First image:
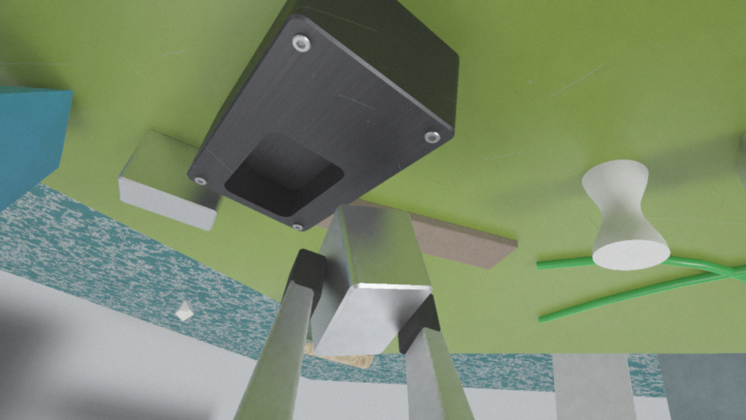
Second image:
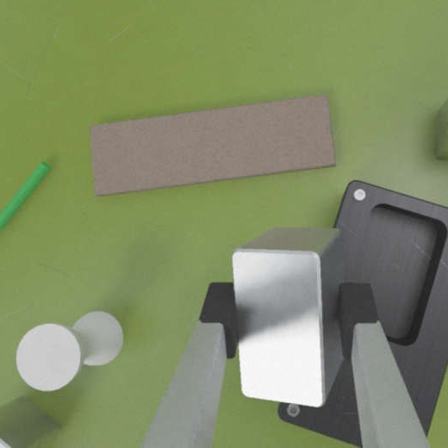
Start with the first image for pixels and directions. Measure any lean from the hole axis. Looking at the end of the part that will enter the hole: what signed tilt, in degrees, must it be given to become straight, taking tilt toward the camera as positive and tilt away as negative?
14.1°
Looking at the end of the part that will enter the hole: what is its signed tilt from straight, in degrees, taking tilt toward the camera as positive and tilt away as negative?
-14.1°
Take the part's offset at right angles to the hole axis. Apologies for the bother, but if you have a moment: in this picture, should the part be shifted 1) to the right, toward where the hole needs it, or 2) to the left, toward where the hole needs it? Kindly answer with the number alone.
2
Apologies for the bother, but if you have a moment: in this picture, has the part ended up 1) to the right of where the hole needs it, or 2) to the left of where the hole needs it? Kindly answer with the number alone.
1
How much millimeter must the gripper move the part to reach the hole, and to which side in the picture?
31 mm to the left
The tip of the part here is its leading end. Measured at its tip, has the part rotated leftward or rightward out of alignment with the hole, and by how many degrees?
Leftward, 16.3°
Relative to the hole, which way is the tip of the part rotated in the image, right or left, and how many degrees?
Left, 16.3 degrees
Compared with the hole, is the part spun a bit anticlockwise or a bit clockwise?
anticlockwise
